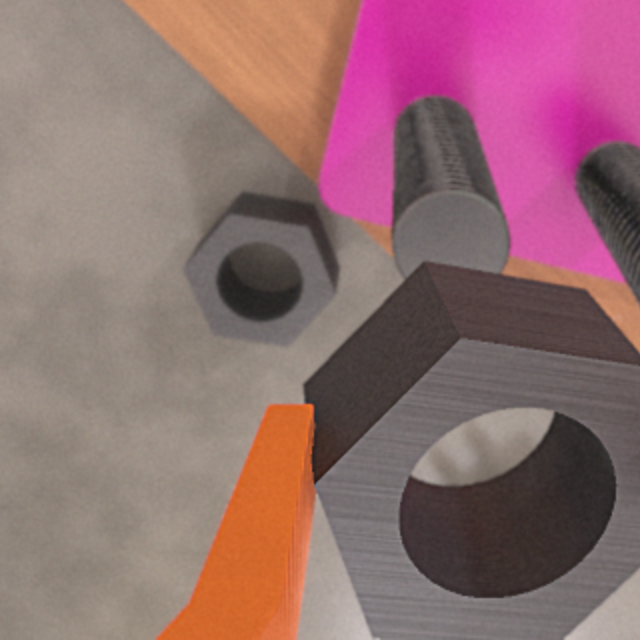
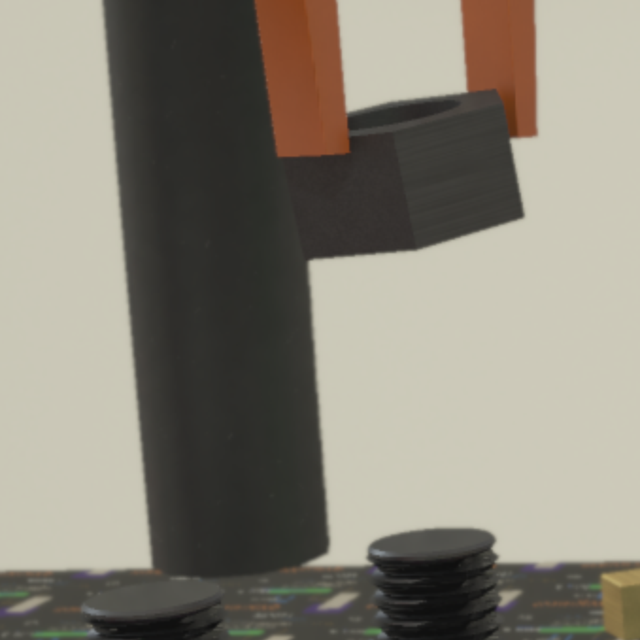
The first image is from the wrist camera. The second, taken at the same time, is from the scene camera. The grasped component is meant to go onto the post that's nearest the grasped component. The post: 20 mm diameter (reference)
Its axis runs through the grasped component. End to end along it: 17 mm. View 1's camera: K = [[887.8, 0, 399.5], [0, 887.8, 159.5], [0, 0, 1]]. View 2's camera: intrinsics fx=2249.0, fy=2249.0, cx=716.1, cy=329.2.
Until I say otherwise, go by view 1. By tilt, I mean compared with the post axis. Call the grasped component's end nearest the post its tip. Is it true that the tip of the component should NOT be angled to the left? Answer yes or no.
yes
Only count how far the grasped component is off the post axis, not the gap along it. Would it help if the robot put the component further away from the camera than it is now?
Yes
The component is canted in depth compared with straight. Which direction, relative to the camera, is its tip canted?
Toward the camera
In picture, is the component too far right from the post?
No
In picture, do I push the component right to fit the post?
Yes
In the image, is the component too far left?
Yes
